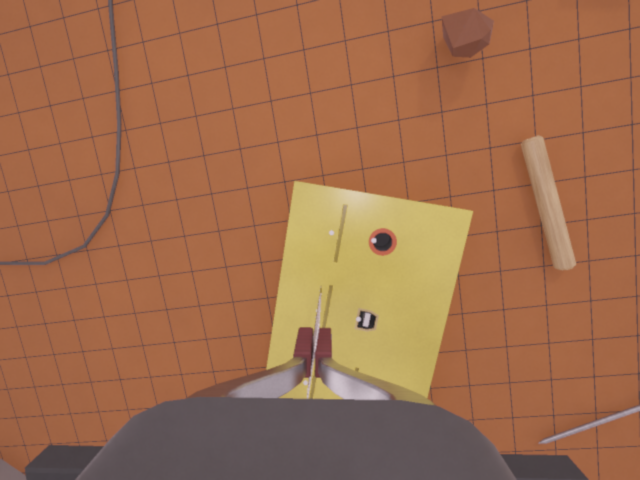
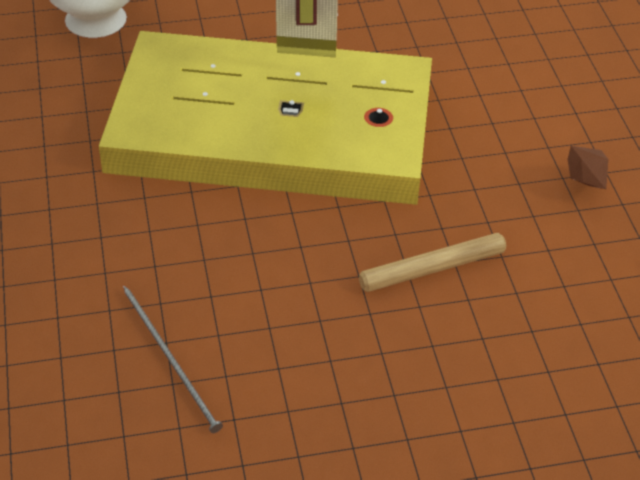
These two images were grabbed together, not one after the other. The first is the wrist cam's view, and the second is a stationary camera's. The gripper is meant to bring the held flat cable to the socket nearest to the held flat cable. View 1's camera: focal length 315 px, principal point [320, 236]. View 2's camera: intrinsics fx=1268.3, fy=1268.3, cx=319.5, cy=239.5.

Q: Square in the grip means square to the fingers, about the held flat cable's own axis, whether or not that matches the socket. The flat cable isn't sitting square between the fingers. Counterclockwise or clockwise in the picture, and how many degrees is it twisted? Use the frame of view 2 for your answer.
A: Clockwise, 8°
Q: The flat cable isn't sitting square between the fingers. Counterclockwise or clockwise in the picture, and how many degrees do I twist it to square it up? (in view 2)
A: Counterclockwise, 8°
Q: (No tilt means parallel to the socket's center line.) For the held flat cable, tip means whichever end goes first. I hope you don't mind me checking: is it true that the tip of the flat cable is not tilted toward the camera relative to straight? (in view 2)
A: Yes
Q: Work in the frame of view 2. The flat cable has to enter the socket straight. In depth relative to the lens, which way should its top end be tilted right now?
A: Away from the lens
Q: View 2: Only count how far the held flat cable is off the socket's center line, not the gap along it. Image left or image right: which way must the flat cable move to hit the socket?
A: Image left
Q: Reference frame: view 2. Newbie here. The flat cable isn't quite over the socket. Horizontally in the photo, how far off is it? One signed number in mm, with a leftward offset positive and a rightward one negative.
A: -4.1 mm
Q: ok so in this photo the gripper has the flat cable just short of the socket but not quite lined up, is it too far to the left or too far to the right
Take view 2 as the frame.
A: too far to the right
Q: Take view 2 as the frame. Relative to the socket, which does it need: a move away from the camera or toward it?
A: toward
